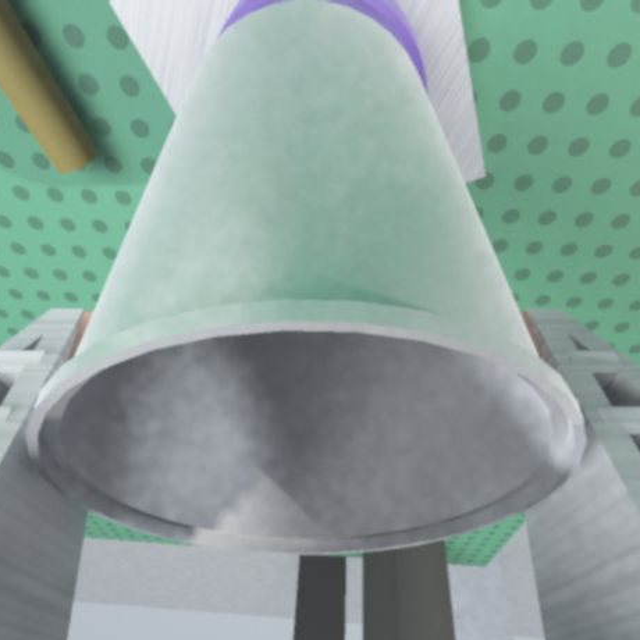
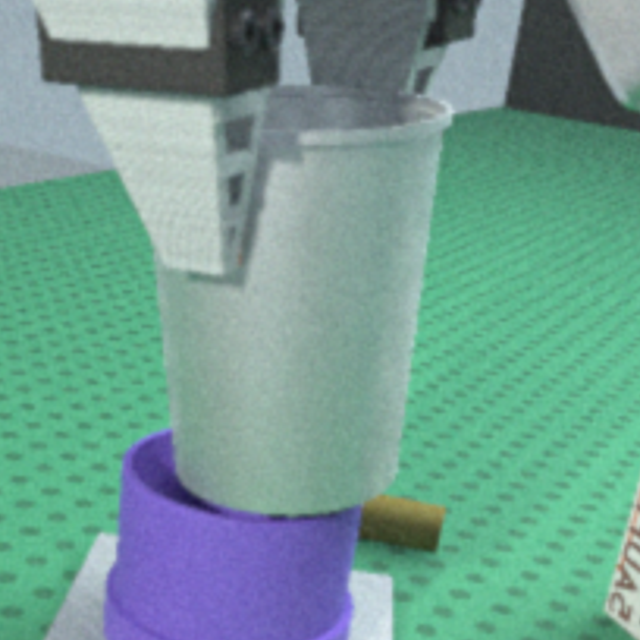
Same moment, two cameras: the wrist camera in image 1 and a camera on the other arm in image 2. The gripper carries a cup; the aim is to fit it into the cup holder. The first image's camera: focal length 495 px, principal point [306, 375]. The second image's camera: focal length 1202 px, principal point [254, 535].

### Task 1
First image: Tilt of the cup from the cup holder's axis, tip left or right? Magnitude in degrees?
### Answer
Left, 5°
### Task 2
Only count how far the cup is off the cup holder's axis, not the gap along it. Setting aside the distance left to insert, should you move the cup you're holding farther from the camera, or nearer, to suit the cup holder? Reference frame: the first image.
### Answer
Farther
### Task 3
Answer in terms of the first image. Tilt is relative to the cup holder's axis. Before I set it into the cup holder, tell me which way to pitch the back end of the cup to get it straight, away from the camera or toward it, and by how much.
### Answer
Toward the camera by 4°
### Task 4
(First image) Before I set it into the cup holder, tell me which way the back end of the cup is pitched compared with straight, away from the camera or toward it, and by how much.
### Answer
Away from the camera by 4°
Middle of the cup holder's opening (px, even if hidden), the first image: [306, 176]
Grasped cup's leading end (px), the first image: [306, 139]
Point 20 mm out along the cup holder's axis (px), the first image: [299, 228]
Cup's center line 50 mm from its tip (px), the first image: [306, 332]
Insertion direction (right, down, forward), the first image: [0.07, -0.77, 0.63]
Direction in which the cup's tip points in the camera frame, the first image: [0.00, -0.83, 0.56]
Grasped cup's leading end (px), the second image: [285, 465]
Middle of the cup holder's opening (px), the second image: [244, 469]
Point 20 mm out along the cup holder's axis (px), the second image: [254, 383]
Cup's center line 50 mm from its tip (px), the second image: [289, 232]
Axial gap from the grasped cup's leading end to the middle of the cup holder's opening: 4 mm
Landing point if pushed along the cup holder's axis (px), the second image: [283, 482]
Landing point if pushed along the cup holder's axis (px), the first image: [307, 130]
